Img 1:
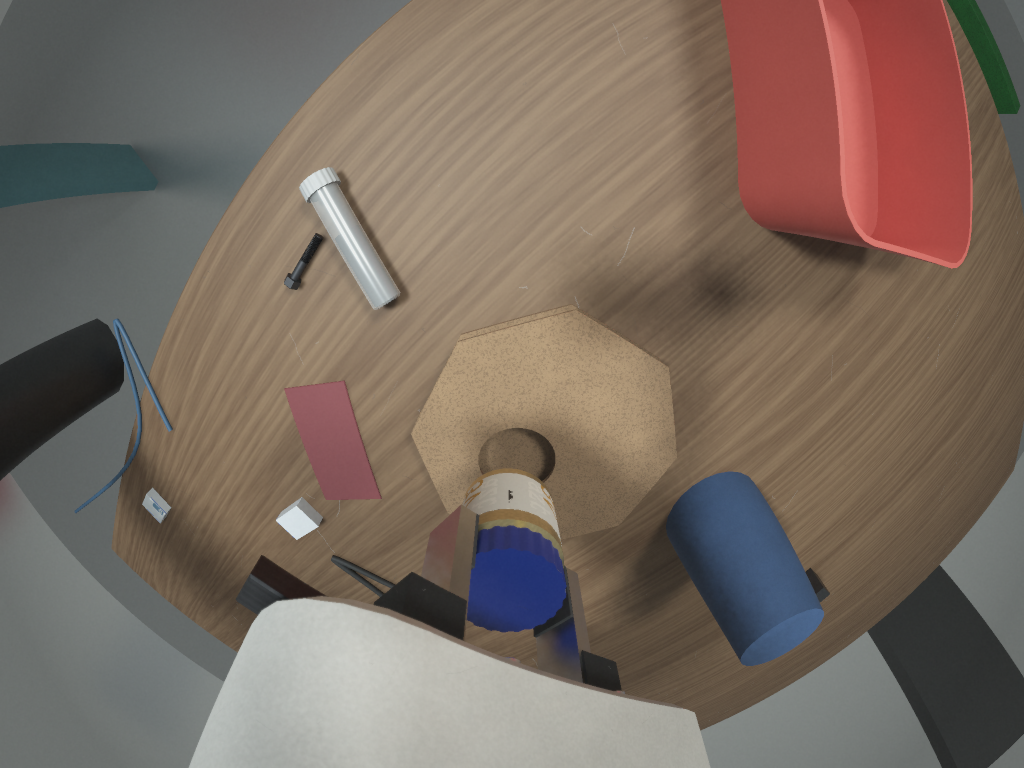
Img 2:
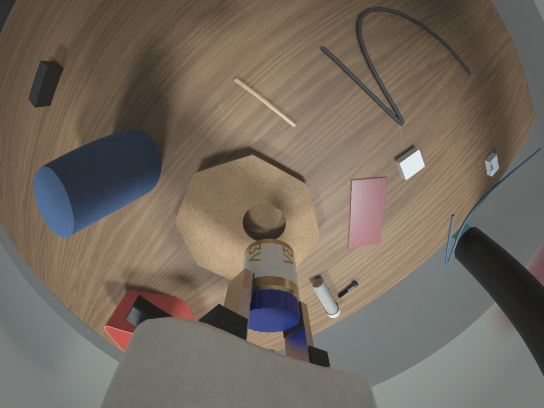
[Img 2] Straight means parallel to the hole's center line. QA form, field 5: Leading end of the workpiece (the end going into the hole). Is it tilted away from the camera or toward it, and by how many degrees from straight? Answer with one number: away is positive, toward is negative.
-11°
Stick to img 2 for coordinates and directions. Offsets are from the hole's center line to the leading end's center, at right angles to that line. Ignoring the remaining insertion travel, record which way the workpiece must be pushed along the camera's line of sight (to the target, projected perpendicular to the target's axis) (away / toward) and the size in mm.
Toward, 4.4 mm
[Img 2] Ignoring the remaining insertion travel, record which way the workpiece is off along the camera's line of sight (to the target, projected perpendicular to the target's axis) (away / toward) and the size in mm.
Away, 4.4 mm
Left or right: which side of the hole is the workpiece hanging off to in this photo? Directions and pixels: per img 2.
right
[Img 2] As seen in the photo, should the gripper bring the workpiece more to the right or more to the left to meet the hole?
It should bring it more to the left.
